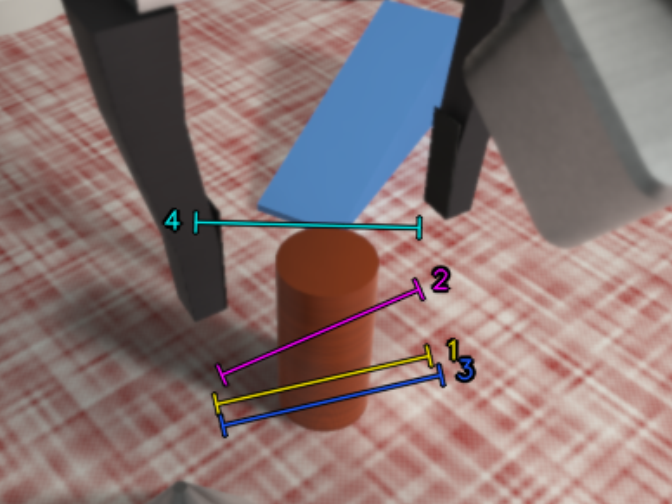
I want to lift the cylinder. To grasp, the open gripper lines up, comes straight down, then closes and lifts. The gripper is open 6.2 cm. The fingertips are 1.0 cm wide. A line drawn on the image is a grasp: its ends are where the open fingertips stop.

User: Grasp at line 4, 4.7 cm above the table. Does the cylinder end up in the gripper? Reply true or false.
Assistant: false
